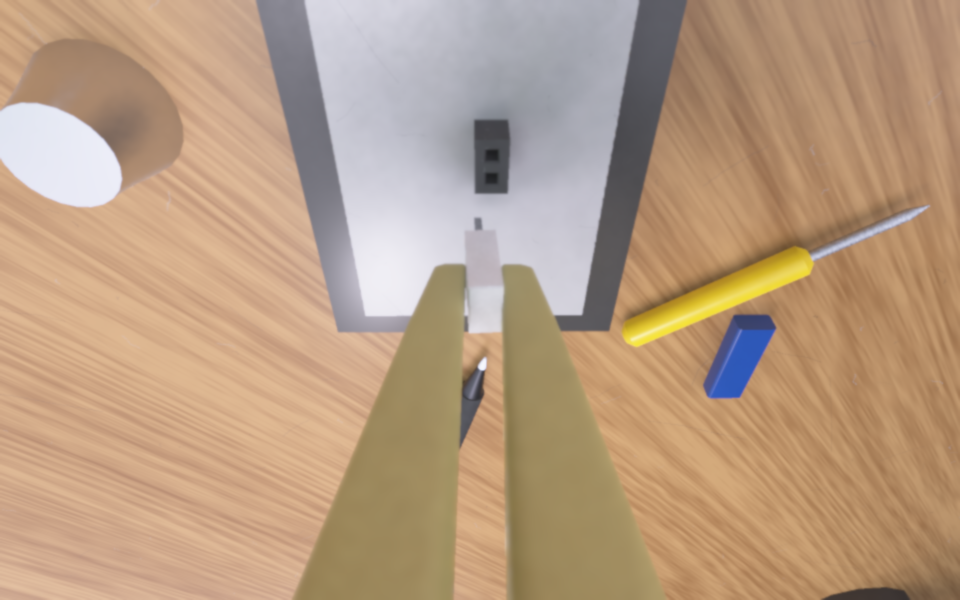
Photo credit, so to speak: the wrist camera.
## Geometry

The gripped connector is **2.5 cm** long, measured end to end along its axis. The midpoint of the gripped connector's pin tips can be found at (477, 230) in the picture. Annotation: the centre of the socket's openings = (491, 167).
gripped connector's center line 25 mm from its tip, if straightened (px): (478, 313)
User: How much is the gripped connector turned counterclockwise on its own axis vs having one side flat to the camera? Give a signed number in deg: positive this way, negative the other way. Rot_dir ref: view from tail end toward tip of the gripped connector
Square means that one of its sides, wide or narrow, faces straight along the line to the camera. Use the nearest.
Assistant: -5
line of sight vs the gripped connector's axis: 35 degrees
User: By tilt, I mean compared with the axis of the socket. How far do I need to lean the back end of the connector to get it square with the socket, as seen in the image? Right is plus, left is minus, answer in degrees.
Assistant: -3°
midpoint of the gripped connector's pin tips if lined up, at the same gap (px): (492, 172)
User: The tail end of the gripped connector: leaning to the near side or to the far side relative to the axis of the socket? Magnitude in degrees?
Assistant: near side, 2 degrees
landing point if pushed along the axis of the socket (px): (477, 225)
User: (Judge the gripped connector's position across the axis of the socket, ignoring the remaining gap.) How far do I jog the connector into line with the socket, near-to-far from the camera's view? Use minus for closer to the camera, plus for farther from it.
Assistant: -13.8 mm
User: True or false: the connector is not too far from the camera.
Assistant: False
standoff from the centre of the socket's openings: 1.8 mm
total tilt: 3 degrees
